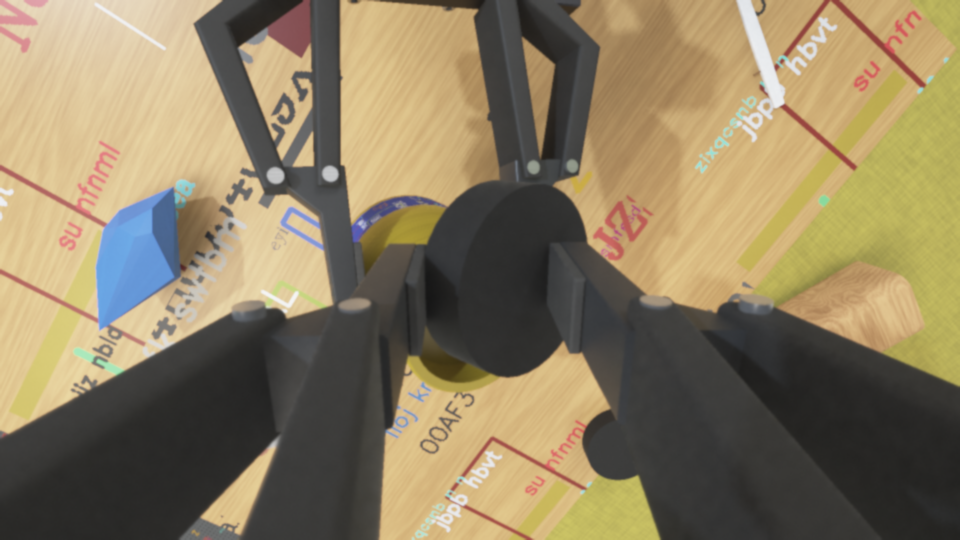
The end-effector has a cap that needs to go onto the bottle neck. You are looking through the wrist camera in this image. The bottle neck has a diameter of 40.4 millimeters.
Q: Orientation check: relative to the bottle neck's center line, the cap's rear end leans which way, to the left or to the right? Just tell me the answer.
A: right

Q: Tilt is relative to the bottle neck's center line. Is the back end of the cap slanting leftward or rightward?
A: It slants rightward.

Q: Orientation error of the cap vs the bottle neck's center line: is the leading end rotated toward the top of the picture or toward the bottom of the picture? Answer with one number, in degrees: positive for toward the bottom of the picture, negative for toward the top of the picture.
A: 1

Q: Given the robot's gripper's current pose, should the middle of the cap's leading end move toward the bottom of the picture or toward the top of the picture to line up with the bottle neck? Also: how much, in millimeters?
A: down, 23 mm
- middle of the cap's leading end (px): (491, 272)
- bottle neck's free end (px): (469, 331)
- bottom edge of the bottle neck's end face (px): (470, 390)
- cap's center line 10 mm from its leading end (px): (521, 280)
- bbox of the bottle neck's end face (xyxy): [405, 268, 529, 391]
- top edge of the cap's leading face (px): (490, 180)
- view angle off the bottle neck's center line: 30°
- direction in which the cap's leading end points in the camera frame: [-0.69, -0.21, 0.69]
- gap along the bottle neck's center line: 16 mm
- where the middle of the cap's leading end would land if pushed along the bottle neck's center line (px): (470, 257)
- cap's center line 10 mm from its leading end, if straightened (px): (507, 284)
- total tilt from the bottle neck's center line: 23°
